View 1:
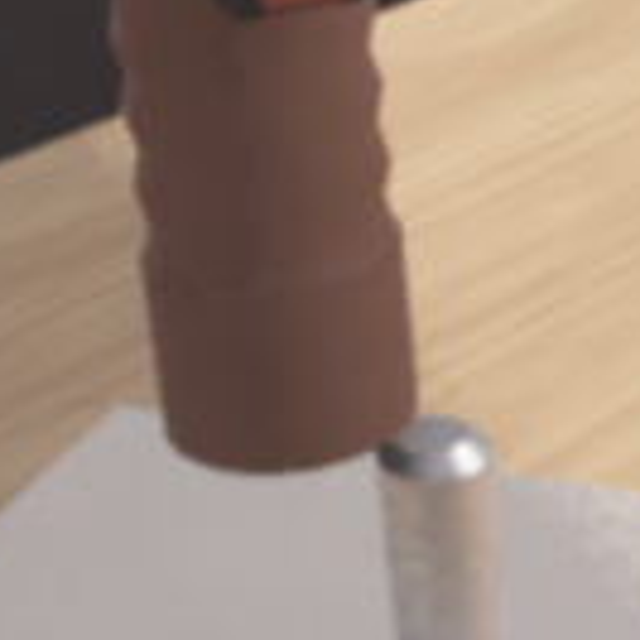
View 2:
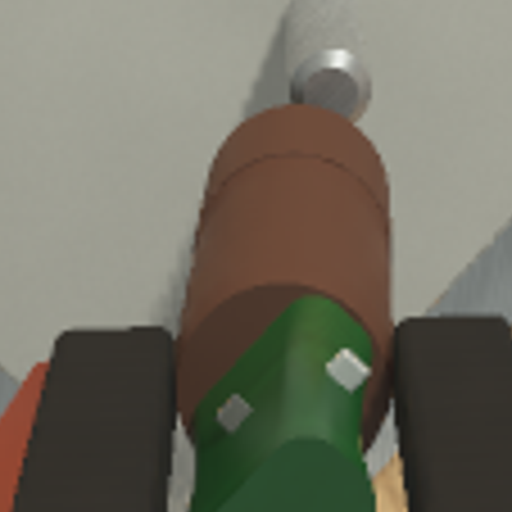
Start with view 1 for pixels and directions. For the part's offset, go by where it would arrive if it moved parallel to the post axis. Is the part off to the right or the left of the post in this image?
The left
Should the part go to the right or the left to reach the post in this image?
The right
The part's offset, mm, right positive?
-7.9 mm
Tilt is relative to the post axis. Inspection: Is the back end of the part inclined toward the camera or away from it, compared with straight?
The back end is inclined 2.8° away from the camera.
